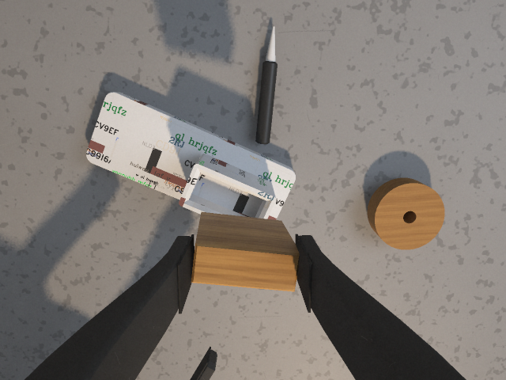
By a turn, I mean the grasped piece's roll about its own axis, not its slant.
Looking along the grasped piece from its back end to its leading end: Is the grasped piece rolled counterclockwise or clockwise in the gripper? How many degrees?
7.6 deg clockwise
